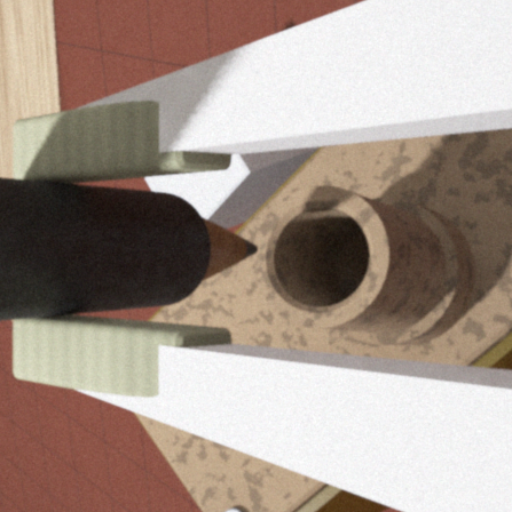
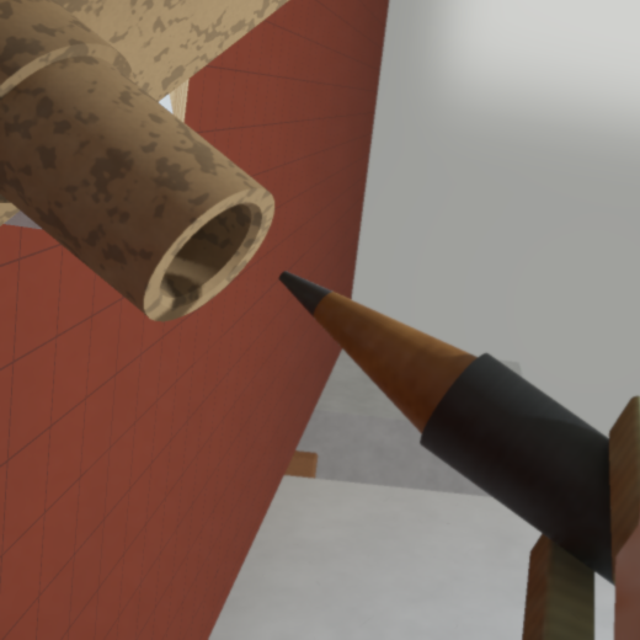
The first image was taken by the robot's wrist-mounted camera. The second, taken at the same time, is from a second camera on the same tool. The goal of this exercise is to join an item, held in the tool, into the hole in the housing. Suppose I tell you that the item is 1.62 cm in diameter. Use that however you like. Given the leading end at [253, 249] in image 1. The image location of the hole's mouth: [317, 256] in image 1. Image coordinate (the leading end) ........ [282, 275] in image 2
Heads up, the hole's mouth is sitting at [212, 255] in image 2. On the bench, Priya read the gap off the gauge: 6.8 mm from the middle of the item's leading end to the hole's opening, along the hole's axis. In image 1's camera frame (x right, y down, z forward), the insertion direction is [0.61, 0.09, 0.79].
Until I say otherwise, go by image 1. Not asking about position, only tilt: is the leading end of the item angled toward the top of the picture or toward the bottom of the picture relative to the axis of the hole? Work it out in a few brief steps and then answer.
Leading end at [253, 249]
50 mm back along its center line: [89, 249]
If it were straight, that would be at [79, 212]
The difference has a component of 33.4 px toward the bottom of the picture
At about 7.82 px/mm, that's 33.4 / 7.82 = 4.3 mm
Its tail end leans asin(4.3 / 50) = 5° that way, so its leading end points toward the top of the picture
Answer: Up

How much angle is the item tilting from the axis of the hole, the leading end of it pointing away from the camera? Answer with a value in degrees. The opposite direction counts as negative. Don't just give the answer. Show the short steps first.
Leading end at [253, 249]
50 mm back along its center line: [89, 249]
If it were straight, that would be at [79, 212]
The difference has a component of 17.1 px nearer to the camera
At about 6.39 px/mm, that's 17.1 / 6.39 = 2.7 mm
Its tail end leans asin(2.7 / 50) = 3° that way, so its leading end points further from the camera
Answer: 3

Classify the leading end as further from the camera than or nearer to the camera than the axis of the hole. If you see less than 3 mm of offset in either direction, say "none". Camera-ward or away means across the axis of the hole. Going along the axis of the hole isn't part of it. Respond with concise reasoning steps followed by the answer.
Image 1: leading end at [253, 249], hole at [317, 256]
Image 2: leading end at [282, 275], hole at [212, 255]
Let g be the gap along the axis, d the offset away from image 1's camera, and s the offset downward in image 1
s ≈ 1.1 mm
In image 1 it looks 10.3 mm out along the axis: 0.4 g + 0.92 d - 0.01 s = 10.3
In image 2 it looks 9.0 mm out along the axis: 0.92 g + 0.35 d - 0.15 s = 9.0
Solving: g = 6.8 mm, d = 8.2 mm
Answer: Further
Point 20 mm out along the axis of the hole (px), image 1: [264, 244]
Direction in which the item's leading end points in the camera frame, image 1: [0.58, 0.00, 0.82]
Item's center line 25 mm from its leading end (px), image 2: [416, 371]
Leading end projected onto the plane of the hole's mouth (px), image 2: [247, 246]
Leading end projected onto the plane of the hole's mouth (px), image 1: [271, 252]
